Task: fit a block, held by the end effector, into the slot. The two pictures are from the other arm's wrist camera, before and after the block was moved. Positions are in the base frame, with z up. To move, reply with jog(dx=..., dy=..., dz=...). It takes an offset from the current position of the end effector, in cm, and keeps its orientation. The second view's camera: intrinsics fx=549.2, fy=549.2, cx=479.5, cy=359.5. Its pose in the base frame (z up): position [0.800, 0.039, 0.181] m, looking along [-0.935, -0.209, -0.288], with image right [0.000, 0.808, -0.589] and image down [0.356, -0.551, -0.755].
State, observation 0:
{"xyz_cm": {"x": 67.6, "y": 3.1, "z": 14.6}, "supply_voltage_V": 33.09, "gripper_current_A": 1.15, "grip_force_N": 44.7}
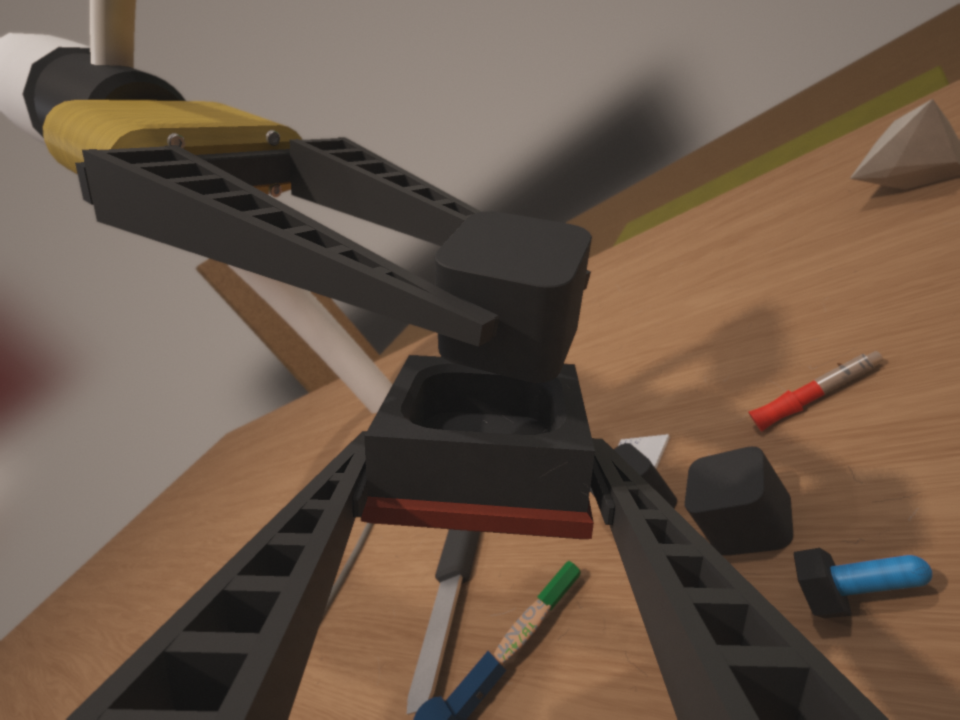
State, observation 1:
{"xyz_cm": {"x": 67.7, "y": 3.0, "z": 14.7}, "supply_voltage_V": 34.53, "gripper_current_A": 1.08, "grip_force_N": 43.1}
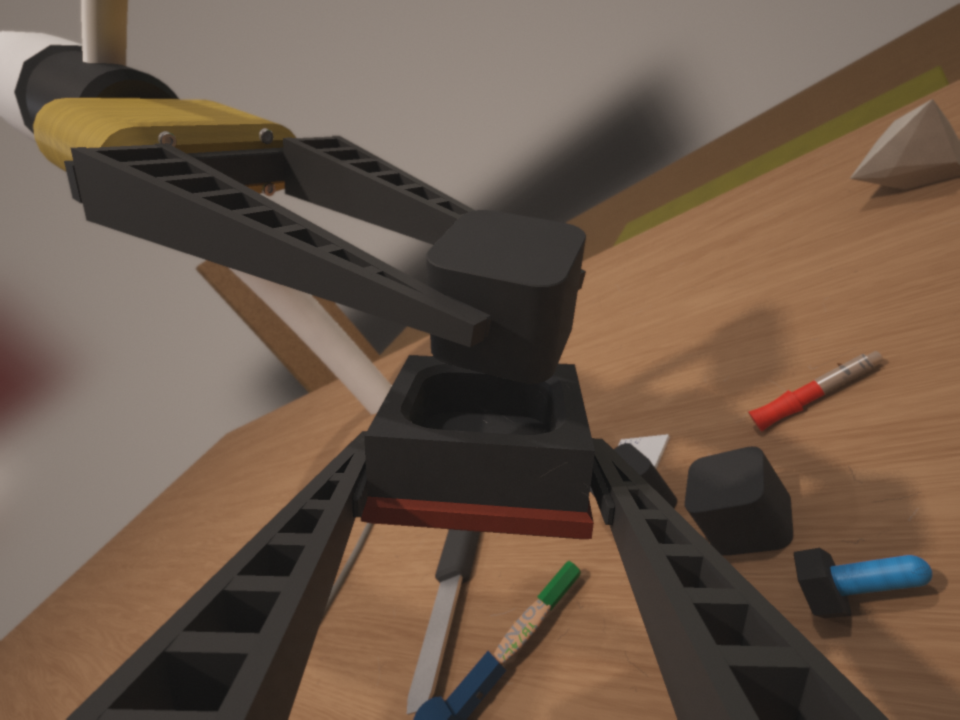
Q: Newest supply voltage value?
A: 34.53 V
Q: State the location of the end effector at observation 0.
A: {"x": 67.6, "y": 3.1, "z": 14.6}
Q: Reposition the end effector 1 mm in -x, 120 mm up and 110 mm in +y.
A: jog(dx=-0.1, dy=11.0, dz=12.0)
